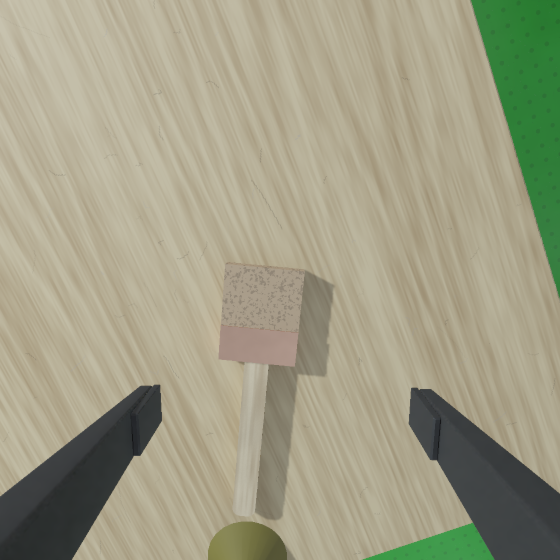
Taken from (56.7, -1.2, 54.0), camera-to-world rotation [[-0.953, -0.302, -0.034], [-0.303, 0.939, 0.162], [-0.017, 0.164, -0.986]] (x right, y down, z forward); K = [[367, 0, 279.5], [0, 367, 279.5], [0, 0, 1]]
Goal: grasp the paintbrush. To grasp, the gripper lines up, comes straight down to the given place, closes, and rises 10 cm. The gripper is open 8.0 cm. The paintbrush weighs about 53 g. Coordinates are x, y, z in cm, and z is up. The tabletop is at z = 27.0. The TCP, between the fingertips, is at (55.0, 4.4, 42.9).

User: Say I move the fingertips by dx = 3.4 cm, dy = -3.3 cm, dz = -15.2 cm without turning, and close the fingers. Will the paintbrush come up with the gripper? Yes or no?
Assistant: No
